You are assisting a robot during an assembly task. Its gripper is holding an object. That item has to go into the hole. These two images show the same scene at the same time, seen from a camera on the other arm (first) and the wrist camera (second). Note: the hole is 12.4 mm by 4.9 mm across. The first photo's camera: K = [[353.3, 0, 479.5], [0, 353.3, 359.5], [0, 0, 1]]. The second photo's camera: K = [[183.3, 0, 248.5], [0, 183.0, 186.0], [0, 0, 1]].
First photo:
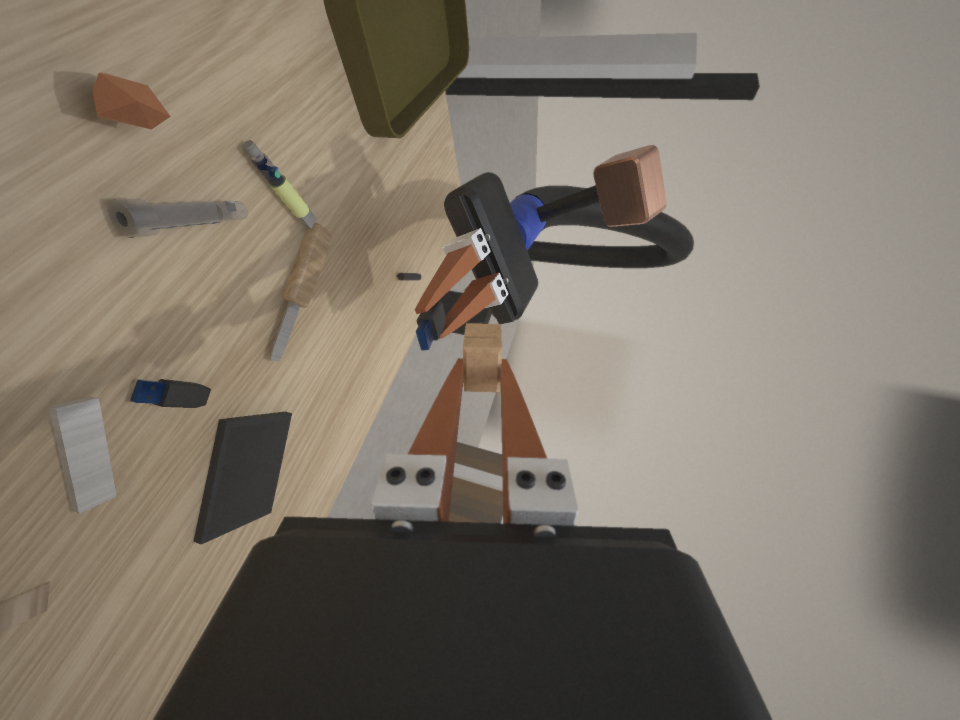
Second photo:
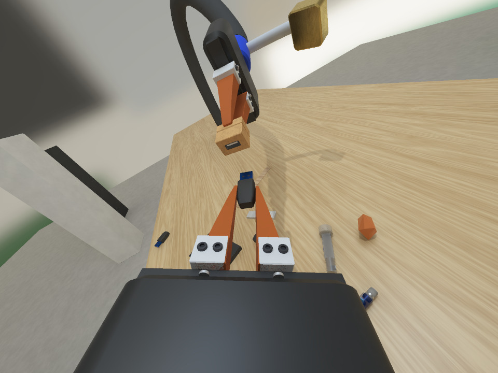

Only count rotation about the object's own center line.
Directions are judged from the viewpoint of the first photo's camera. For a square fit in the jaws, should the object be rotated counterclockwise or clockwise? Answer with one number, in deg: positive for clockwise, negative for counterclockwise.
-15.0

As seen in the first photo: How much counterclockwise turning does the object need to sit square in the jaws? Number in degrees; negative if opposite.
15.0
